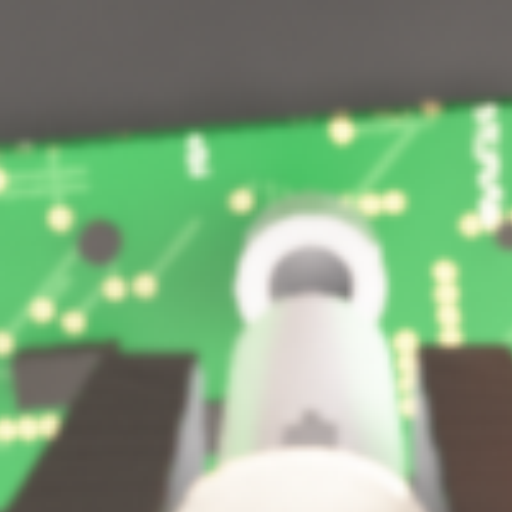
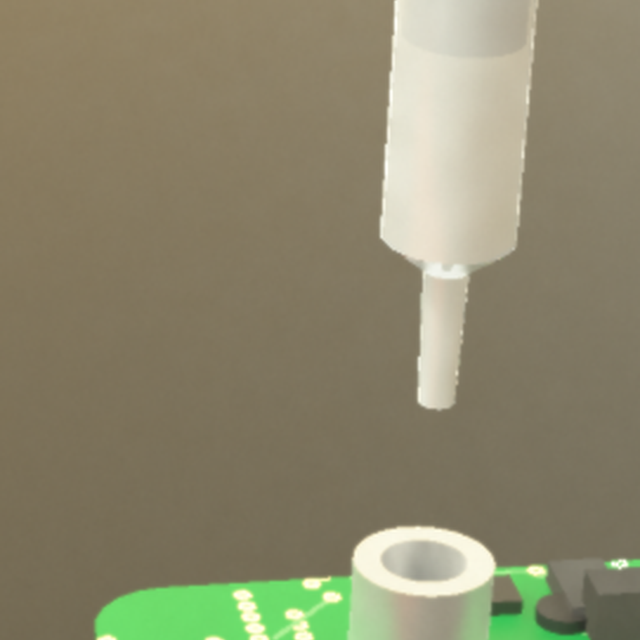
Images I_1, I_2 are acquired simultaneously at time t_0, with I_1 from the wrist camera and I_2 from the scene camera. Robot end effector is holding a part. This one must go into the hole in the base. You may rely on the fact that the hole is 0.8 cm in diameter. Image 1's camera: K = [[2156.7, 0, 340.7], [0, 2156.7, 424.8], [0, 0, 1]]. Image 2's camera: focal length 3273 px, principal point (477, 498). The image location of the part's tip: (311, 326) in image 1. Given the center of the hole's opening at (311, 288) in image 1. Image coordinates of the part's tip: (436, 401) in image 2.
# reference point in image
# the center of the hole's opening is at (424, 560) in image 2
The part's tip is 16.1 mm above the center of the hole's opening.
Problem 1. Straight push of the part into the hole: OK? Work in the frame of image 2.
Yes. It's lined up and straight, so push it straight in.
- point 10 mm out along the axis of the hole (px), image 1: (311, 311)
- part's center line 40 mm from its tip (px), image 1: (311, 462)
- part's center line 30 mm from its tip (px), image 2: (460, 79)
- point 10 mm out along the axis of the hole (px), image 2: (431, 462)
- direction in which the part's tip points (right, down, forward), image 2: [-0.07, 0.88, 0.46]
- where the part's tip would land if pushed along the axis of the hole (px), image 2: (424, 560)
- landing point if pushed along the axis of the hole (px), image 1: (311, 288)
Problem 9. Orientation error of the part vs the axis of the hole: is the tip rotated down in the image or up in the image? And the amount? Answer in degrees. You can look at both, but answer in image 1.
0.0°
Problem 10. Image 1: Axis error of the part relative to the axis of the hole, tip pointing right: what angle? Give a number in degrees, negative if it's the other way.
0.0
